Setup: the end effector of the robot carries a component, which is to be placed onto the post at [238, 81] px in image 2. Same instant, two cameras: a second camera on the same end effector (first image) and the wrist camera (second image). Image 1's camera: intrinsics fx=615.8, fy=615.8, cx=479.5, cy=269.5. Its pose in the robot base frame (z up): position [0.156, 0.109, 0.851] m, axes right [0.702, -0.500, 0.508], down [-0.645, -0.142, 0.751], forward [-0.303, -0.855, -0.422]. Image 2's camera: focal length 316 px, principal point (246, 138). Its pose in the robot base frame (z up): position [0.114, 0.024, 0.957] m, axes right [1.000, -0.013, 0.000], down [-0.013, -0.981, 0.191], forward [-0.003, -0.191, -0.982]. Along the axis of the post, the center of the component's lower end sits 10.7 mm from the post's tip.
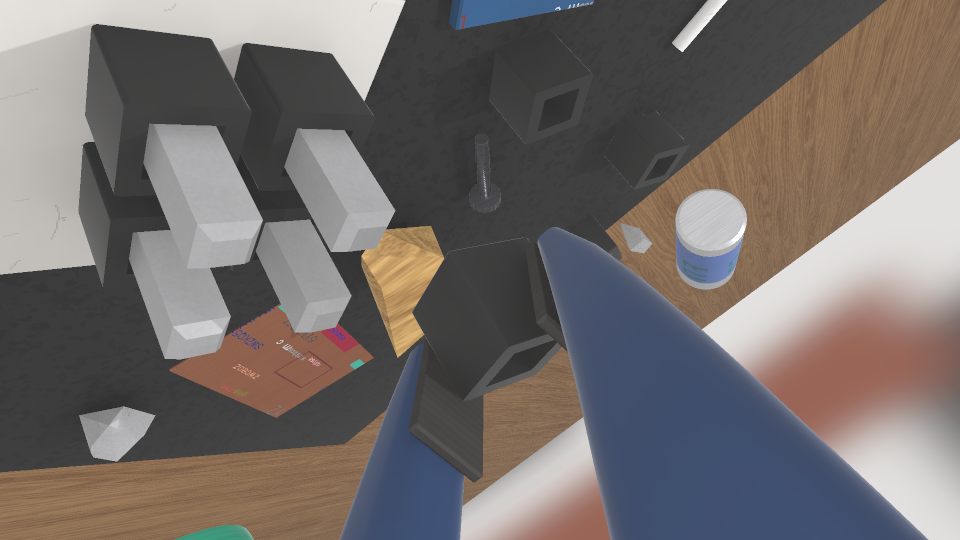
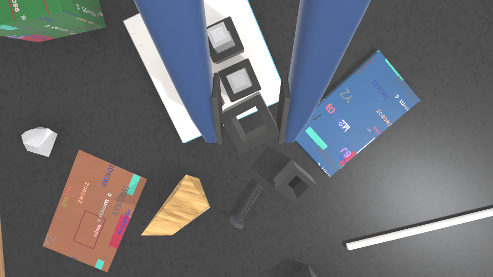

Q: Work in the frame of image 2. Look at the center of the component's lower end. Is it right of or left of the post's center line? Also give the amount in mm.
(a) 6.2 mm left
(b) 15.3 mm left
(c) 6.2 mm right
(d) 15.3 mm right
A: c

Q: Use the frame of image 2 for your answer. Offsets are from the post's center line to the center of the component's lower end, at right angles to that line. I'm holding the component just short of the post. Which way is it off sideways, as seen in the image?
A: Right.

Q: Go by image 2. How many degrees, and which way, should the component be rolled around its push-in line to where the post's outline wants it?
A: 4° clockwise.

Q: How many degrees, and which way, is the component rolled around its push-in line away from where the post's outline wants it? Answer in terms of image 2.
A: 4° counterclockwise.

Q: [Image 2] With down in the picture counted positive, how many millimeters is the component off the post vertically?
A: 18.3 mm

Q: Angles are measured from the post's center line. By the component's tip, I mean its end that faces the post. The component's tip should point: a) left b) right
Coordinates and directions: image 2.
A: a

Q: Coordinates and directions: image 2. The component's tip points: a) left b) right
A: b

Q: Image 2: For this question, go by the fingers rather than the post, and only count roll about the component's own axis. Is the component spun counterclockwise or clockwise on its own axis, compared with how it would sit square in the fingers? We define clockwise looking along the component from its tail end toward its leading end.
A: Counterclockwise
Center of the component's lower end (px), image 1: (468, 274)
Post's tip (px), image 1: (367, 238)
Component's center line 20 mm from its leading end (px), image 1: (519, 356)
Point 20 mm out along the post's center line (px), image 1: (417, 322)
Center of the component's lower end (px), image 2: (250, 118)
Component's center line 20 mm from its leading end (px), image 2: (249, 124)
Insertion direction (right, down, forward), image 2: [0.00, -0.19, 0.98]
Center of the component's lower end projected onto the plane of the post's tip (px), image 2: (250, 115)
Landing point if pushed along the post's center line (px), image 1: (443, 236)

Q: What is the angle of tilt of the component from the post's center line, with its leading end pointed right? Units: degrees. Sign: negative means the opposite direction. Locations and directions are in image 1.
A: 1

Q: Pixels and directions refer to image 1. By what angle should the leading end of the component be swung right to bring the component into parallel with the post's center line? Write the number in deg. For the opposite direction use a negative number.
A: -1
